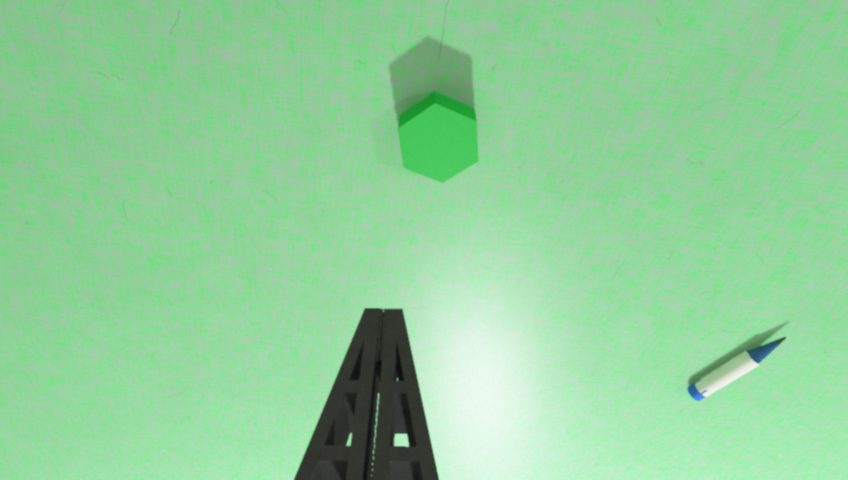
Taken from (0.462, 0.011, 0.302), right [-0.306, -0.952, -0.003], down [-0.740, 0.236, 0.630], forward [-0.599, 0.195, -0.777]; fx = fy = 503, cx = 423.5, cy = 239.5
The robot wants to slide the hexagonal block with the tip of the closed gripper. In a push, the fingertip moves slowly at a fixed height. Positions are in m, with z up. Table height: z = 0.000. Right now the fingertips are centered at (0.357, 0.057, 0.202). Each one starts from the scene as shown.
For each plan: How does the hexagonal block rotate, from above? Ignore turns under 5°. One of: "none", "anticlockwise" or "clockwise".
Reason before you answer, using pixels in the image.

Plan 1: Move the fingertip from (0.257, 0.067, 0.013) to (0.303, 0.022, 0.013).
Center of mass: (438, 138)
Path: (438, 215) to (484, 143)
Looking along the push, its line passes 0.027 m right of the center of mass.
Pushing on the right turns it counterclockwise.
Answer: anticlockwise

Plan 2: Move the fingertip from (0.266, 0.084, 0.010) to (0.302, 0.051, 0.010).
Center of mass: (438, 138)
Path: (412, 209) to (441, 154)
Looking along the push, its line passes 0.006 m right of the center of mass.
Pushing on the right turns it counterclockwise.
Answer: anticlockwise

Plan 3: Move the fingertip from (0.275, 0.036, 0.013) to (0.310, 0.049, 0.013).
Center of mass: (438, 138)
Path: (474, 184) to (441, 146)
Looking along the push, its line passes 0.001 m left of the center of mass.
That leaves almost no lever to turn it.
Answer: none
